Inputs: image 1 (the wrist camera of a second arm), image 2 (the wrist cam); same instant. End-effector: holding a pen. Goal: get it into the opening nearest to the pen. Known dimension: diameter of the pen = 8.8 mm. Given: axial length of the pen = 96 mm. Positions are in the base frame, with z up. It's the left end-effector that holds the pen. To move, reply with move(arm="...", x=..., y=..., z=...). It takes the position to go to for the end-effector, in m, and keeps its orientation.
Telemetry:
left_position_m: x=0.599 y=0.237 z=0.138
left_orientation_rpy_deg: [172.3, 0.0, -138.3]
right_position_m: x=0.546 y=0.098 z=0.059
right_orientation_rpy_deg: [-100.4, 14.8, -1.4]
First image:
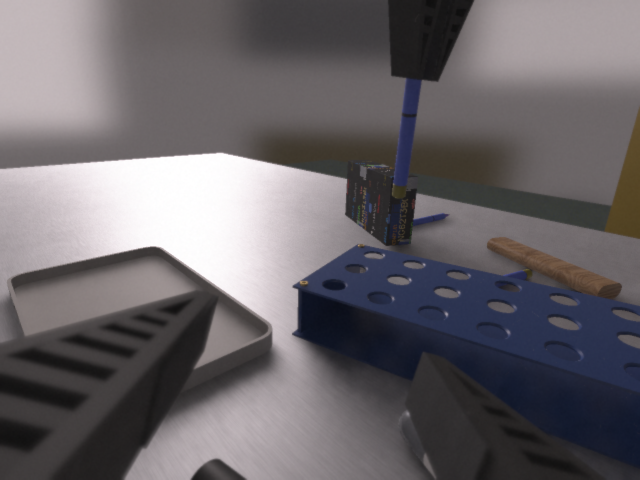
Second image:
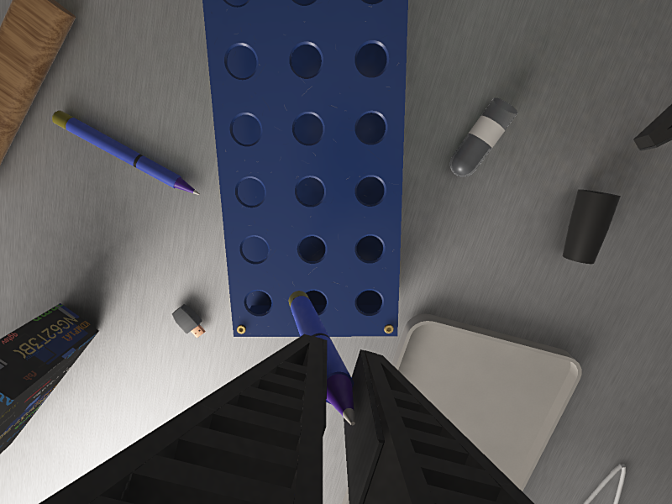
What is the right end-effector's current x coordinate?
0.546
